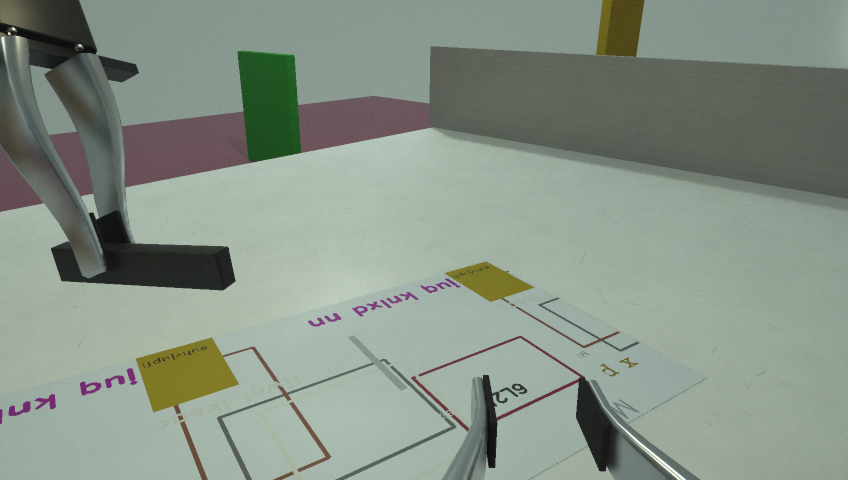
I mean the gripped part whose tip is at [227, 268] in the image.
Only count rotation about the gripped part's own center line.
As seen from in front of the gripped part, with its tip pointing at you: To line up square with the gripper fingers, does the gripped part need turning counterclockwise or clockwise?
clockwise

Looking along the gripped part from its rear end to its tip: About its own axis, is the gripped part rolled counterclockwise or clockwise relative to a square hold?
clockwise

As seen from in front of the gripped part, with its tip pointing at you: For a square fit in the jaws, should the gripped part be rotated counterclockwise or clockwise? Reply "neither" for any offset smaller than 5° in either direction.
clockwise
